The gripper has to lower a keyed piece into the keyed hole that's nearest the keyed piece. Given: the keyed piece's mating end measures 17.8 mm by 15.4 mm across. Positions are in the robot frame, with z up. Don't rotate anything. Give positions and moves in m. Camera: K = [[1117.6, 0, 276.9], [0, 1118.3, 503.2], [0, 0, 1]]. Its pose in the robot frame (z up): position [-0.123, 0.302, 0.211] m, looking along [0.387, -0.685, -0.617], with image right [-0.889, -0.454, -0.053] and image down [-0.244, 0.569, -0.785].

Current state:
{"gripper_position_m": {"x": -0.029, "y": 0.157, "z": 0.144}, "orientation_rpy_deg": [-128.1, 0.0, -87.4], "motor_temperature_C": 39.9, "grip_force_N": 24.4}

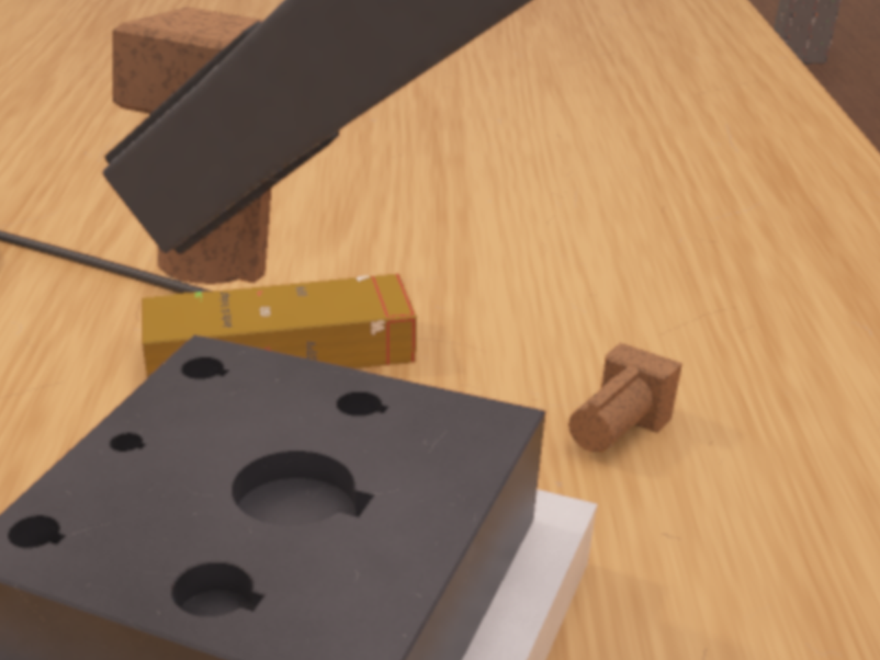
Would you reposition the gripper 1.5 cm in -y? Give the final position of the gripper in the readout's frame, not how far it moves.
{"x": -0.029, "y": 0.142, "z": 0.144}
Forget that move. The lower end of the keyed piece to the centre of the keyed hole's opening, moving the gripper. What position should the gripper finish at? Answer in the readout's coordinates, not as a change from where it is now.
{"x": -0.023, "y": 0.157, "z": 0.071}
